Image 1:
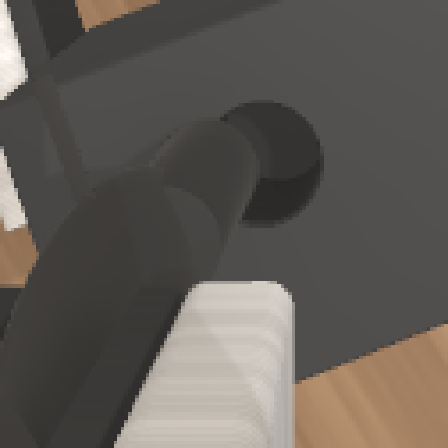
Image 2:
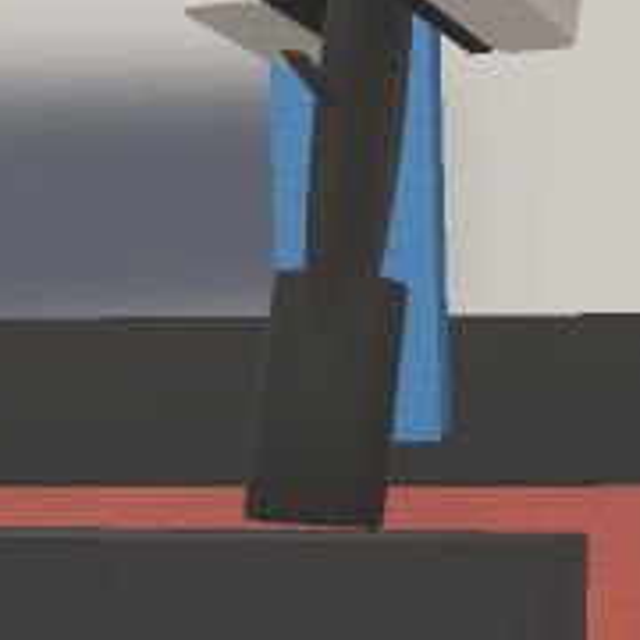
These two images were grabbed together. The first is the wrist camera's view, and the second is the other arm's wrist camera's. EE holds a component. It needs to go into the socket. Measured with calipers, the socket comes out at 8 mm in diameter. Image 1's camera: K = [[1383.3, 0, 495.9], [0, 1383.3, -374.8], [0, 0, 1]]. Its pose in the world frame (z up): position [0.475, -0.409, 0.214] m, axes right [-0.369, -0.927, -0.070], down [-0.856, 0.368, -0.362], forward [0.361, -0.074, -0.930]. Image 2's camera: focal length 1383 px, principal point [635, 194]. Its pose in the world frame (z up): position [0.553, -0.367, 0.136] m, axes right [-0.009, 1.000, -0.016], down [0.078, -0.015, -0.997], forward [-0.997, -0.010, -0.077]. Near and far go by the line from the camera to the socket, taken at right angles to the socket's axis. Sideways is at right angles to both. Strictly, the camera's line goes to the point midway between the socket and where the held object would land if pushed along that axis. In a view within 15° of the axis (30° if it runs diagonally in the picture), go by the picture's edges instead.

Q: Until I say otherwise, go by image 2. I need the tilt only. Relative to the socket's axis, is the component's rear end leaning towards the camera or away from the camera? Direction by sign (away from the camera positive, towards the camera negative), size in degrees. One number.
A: 1
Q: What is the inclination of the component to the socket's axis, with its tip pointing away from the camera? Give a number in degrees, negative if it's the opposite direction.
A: -1
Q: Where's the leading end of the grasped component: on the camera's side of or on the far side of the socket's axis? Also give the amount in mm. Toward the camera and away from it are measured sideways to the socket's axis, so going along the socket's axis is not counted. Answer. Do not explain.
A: 2 mm to the camera's side
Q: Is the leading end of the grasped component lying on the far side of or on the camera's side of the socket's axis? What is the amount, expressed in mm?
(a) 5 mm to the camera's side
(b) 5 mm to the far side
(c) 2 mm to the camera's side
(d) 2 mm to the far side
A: c
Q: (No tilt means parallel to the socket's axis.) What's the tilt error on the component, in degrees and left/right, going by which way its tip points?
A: 3° left
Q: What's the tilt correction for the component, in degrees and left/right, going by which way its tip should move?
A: 3° right
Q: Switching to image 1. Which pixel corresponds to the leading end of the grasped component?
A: [208, 169]
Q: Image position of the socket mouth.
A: [261, 164]
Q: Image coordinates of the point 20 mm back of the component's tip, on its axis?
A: [127, 305]
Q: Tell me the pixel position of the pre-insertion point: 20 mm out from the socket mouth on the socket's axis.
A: [208, 278]
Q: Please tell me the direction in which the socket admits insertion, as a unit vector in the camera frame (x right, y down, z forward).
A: [-0.03, 0.08, 1.00]
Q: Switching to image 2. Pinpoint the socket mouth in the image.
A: [252, 531]
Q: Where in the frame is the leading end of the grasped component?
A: [313, 524]
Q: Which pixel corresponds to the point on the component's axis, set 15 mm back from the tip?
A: [347, 235]
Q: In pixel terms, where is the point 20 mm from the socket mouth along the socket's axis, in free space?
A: [278, 153]
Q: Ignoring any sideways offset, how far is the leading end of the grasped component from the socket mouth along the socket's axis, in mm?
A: 0 mm
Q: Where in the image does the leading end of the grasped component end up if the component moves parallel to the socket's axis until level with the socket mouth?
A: [312, 532]
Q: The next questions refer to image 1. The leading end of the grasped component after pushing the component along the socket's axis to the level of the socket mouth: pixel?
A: [209, 167]
